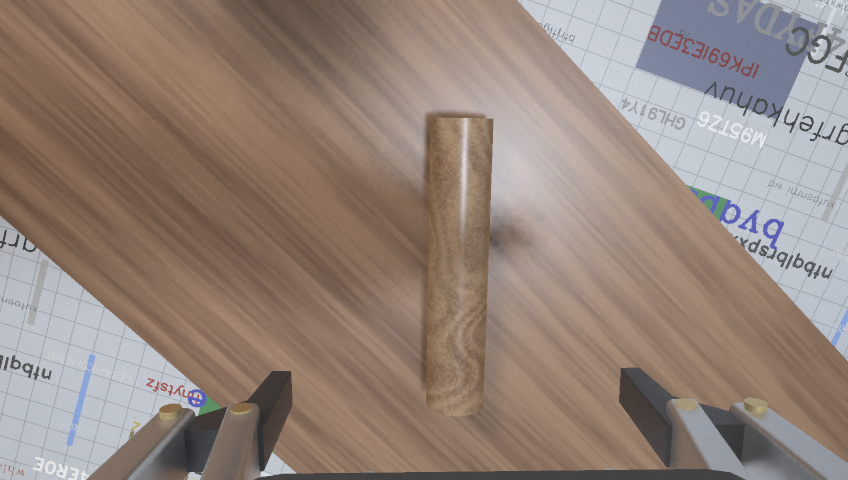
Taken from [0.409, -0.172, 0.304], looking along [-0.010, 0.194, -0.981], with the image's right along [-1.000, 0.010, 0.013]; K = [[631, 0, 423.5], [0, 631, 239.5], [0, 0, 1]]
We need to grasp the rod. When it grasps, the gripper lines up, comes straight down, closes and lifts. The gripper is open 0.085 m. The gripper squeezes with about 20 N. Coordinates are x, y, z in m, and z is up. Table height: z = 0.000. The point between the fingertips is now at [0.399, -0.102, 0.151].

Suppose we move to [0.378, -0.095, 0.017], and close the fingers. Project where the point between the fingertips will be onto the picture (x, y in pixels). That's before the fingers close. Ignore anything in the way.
[484, 280]

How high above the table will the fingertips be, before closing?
0.017 m

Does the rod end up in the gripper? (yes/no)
yes

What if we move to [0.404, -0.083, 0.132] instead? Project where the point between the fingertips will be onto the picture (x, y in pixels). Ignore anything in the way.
[434, 423]

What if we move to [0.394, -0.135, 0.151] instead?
[475, 265]

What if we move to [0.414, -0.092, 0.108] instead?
[403, 361]

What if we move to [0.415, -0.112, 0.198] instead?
[384, 447]

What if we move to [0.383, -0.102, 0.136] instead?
[508, 363]

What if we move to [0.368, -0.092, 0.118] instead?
[548, 371]

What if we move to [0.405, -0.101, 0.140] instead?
[433, 377]
